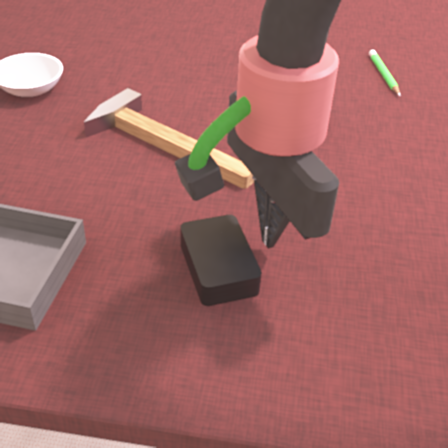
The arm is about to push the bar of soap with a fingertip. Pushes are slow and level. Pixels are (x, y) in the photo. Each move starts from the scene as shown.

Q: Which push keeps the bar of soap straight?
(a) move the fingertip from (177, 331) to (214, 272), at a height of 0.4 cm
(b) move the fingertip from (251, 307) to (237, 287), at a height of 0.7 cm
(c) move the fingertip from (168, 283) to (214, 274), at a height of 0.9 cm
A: (b)
